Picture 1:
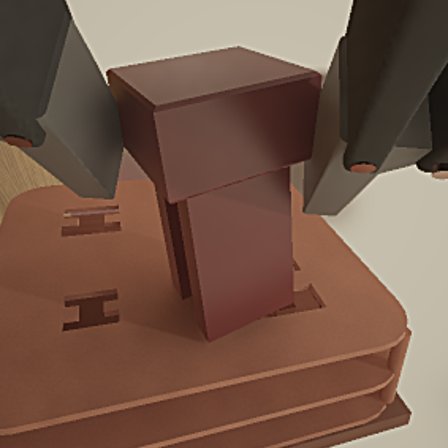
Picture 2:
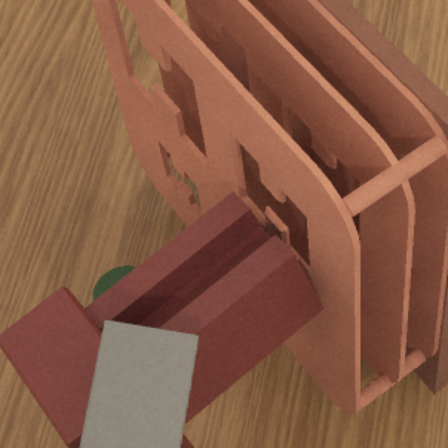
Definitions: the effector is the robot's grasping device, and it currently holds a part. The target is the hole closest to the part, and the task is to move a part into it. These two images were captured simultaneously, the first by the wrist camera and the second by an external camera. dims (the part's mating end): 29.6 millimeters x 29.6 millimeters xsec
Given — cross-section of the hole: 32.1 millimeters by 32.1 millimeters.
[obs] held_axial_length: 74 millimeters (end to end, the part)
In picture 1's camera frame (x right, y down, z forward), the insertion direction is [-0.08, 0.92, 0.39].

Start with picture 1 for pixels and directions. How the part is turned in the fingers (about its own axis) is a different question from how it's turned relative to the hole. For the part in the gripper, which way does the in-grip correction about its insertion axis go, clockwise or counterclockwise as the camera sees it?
clockwise
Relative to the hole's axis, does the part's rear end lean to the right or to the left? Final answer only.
left
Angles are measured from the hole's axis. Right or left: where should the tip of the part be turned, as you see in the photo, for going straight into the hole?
left
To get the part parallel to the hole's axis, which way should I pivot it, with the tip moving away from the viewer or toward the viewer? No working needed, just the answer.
toward
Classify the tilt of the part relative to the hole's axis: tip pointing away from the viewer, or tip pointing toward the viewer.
away
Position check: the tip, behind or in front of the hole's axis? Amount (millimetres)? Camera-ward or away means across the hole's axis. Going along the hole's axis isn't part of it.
10 mm in front
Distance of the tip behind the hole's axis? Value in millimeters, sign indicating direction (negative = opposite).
-10
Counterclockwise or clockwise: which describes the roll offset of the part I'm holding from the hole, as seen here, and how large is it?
Counterclockwise, 11°.
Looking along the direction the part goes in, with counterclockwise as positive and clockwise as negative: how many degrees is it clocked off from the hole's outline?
11°
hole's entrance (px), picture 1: (261,282)
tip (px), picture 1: (231,293)
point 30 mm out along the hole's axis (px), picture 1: (268,207)
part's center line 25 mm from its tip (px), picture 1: (224,229)
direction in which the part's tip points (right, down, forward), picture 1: [0.06, 0.89, 0.45]
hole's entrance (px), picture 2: (271,207)
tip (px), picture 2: (278,250)
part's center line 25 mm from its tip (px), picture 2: (208,307)
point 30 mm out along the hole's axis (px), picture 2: (179,267)
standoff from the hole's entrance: 3 mm
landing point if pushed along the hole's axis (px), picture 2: (286,245)
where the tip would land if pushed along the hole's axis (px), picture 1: (231,299)
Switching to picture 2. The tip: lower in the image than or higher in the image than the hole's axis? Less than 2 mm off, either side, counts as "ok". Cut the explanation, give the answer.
lower
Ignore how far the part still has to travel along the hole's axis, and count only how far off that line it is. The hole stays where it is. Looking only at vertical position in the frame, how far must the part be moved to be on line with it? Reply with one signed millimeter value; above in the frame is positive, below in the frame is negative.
+11 mm
